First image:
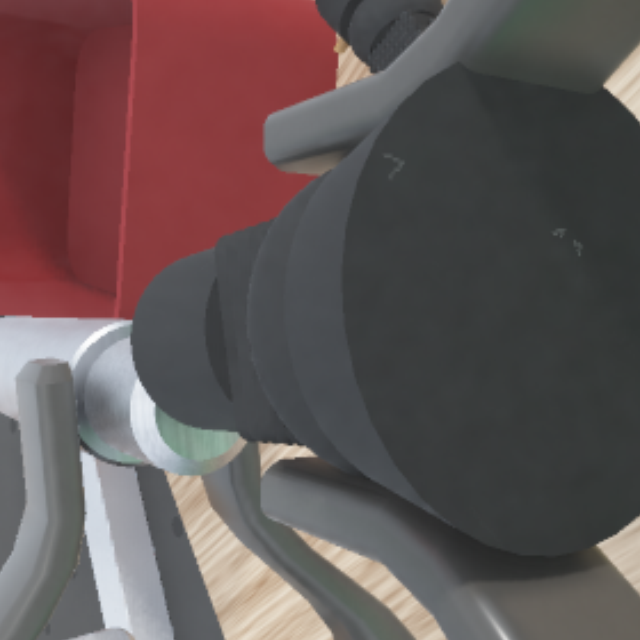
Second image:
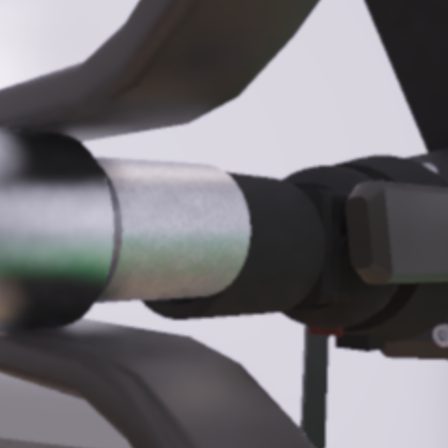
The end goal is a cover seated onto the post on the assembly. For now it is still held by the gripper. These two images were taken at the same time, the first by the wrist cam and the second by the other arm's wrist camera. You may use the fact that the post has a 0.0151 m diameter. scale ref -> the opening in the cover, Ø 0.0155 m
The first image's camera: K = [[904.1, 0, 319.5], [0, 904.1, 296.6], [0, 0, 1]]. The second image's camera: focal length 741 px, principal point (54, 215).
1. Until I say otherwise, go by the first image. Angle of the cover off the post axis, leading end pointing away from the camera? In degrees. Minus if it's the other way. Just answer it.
0
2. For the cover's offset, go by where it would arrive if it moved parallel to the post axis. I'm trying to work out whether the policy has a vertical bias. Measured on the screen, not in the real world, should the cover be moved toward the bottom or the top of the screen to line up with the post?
Bottom
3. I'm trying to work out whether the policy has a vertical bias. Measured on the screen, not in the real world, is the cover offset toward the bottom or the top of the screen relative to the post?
Top
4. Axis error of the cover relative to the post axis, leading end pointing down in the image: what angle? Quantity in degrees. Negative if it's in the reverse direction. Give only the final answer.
+5
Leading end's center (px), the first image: (214, 340)
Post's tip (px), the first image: (203, 409)
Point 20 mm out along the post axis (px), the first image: (291, 430)
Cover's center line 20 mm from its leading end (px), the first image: (309, 328)
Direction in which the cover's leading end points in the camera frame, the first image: [-0.52, 0.09, 0.85]
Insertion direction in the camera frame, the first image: [-0.51, 0.01, 0.86]
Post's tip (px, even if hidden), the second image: (210, 229)
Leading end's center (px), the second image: (172, 243)
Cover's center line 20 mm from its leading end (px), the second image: (268, 245)
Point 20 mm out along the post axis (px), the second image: (318, 229)
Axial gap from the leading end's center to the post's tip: 0.9 mm
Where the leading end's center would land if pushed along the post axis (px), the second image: (167, 243)
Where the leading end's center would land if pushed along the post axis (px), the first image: (211, 340)
